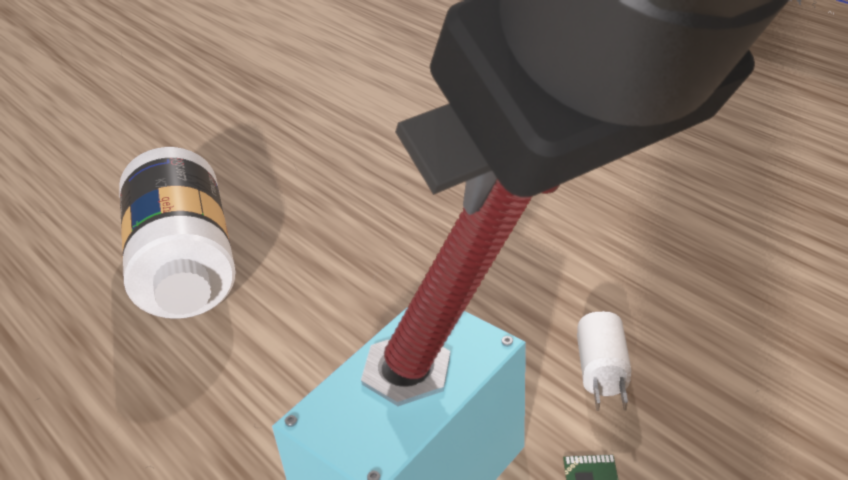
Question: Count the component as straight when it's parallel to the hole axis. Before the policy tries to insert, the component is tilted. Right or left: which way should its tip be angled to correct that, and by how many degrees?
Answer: Right, 28.3 degrees
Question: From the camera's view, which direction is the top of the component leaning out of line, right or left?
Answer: Right
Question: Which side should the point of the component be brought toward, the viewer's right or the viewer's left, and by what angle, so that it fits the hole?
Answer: The viewer's right, 28.3°
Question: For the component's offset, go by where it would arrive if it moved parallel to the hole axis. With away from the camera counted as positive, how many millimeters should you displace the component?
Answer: 3.4 mm
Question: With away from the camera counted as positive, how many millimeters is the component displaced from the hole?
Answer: -3.4 mm
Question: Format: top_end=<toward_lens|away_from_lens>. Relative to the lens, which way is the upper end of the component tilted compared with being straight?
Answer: top_end=away_from_lens
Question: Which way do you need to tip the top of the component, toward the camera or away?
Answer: toward
